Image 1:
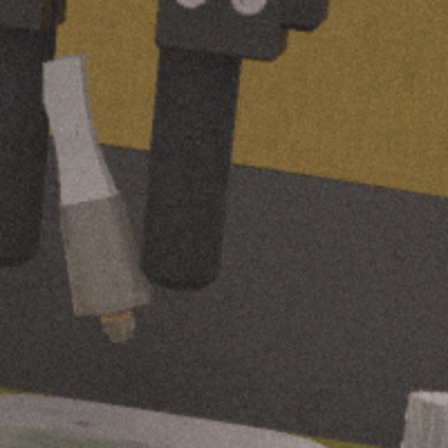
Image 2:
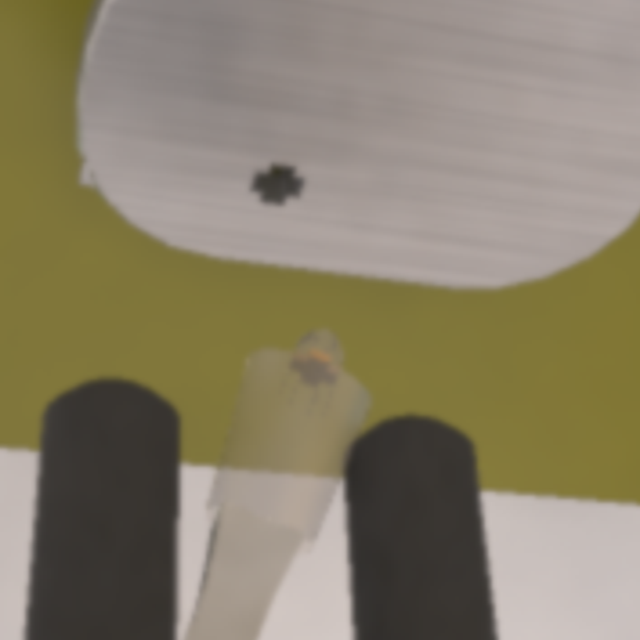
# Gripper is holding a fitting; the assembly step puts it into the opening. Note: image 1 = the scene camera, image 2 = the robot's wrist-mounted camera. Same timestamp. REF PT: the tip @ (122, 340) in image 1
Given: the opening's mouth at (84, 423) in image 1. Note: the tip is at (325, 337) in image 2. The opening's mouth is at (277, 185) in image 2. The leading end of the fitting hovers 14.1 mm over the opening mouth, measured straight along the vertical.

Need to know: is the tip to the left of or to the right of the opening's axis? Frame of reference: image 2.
right
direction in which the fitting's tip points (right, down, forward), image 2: [0.28, -0.77, 0.57]
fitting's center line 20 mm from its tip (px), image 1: (92, 210)
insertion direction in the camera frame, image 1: [-0.15, 0.98, 0.12]
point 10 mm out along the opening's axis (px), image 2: (286, 256)
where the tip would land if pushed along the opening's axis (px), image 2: (310, 235)
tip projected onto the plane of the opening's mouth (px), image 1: (109, 433)

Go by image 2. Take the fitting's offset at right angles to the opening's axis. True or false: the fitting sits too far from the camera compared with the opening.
True

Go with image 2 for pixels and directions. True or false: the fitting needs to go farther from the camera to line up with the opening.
False
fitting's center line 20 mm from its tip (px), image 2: (264, 513)
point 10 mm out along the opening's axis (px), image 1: (93, 359)

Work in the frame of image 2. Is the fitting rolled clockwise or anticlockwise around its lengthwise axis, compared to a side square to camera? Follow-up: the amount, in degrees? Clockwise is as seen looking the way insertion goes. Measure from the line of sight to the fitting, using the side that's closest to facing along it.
clockwise, 3°

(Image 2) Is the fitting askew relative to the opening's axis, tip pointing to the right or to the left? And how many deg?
right, 21°

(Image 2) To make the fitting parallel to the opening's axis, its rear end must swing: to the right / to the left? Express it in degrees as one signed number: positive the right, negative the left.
21

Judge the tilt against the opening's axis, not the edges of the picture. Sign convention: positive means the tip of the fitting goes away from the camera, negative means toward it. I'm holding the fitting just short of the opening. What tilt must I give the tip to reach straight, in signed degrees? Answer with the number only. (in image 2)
2

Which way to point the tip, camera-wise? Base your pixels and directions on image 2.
Away from the camera.

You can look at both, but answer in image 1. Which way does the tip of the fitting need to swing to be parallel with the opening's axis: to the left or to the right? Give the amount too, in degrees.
left, 20°

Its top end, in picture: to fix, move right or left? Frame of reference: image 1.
right
